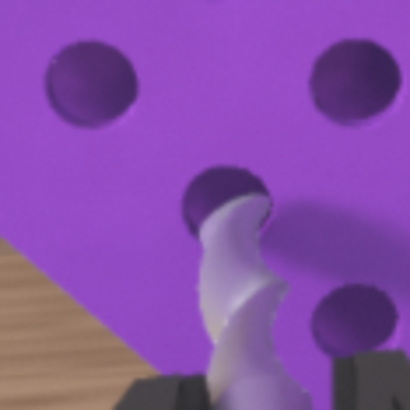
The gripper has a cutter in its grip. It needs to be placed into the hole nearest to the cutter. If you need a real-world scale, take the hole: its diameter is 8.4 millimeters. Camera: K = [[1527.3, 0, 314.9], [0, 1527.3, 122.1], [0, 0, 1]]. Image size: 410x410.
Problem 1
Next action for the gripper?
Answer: Tilt the cutter's tail end 6° to the left, pivoting on its leading end. Shift the cutter 1 mm to the left. Then slide it straight in.
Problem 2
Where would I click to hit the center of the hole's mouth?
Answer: (227, 208)
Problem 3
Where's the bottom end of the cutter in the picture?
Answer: (234, 218)
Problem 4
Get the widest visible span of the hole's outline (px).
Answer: 90 px
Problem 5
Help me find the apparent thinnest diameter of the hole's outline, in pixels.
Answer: 83 px
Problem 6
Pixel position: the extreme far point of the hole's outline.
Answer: (221, 249)
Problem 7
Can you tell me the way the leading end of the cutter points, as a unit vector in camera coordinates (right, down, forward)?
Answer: [-0.10, -0.32, 0.94]
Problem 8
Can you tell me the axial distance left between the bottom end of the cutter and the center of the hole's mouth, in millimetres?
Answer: 3 mm
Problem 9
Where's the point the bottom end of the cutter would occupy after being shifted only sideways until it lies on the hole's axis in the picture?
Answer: (226, 219)
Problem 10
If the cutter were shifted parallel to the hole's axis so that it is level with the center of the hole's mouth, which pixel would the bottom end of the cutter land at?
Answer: (236, 208)
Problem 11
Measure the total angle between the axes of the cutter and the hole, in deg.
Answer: 6°
